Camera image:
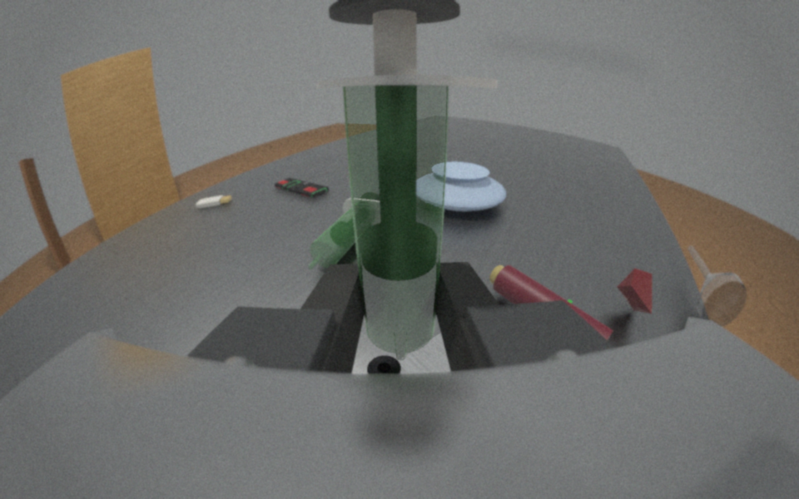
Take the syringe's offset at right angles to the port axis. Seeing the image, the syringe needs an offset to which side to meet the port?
The left

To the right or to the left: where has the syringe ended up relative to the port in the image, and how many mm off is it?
To the right, 6 mm

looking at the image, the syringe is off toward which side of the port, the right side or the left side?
the right side

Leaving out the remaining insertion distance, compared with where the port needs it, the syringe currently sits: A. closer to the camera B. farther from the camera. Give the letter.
B
